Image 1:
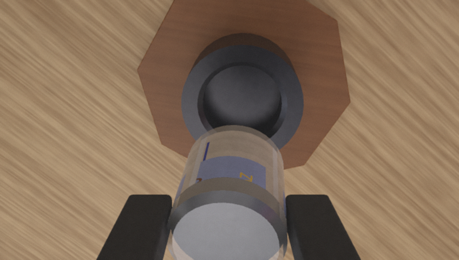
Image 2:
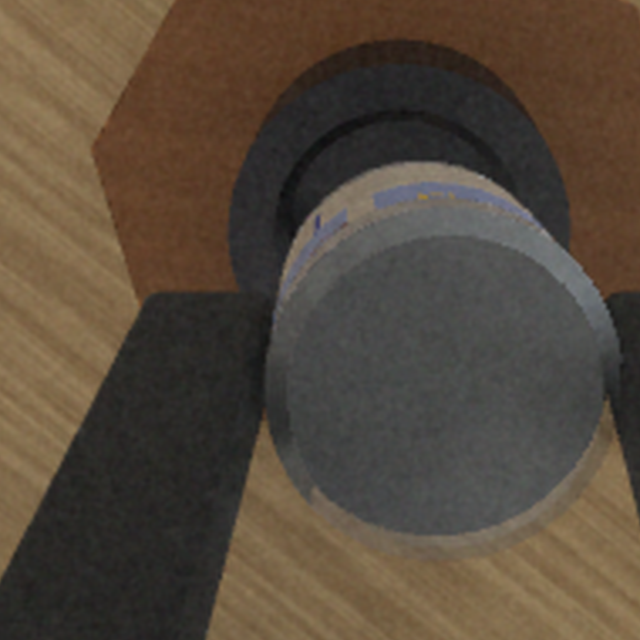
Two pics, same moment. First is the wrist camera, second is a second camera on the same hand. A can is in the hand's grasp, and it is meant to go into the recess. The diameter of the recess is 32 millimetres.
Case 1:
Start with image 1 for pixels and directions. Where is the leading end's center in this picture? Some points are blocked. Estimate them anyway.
(235, 164)

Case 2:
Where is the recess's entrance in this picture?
(242, 106)

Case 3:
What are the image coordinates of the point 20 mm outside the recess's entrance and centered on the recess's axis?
(241, 123)

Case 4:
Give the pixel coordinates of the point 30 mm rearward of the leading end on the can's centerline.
(227, 226)

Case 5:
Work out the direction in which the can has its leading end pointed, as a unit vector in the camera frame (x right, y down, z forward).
[0.08, -0.46, 0.89]

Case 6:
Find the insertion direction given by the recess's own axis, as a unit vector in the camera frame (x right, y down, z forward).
[0.04, -0.36, 0.93]

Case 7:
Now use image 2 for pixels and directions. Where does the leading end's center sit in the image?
(418, 294)

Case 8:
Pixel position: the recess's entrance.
(400, 233)

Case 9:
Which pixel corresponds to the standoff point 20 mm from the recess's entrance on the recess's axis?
(401, 276)

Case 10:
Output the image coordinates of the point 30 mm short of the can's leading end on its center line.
(440, 368)

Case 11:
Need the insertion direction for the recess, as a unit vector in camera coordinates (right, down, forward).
[-0.04, -0.17, 0.98]

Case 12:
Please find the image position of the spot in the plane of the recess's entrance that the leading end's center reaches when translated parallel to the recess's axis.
(411, 198)

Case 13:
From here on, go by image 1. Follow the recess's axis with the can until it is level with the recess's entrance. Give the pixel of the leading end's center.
(238, 118)

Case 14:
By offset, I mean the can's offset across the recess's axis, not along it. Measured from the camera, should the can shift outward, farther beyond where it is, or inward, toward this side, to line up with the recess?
Inward

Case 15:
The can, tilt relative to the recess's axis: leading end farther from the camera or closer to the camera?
closer

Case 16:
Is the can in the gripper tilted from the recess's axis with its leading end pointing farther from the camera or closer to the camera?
closer

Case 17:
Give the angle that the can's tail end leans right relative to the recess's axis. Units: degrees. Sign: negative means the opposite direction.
-2
